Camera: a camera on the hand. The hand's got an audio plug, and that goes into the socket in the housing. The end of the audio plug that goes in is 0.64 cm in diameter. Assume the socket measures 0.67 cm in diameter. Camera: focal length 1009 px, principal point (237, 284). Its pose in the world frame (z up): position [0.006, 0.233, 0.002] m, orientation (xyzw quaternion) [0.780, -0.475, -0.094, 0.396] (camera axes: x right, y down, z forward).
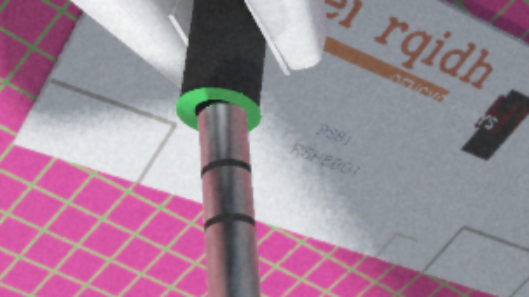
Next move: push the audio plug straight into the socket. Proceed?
Not yet. Swing the audio plug's tail end 9° left, pivoting on its tip. Shift the audio plug 8.0 mm farther from the camera. Then guide it straight in.

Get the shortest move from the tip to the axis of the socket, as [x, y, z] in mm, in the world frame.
[-6.4, -3.6, -3.0]

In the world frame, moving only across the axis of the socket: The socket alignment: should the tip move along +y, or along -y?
-y

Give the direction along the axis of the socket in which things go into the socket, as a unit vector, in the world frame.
[0.46, -0.07, -0.89]

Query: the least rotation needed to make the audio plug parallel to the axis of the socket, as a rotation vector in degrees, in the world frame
[-7, -6, -3]

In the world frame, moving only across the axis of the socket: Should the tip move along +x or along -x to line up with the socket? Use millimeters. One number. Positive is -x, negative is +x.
6.4
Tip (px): (222, 111)
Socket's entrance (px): (218, 112)
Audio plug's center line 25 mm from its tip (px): (234, 288)
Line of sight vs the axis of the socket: 57°
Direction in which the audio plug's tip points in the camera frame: [-0.06, -0.92, 0.40]
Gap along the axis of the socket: 4.8 mm
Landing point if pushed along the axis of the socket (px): (226, 80)
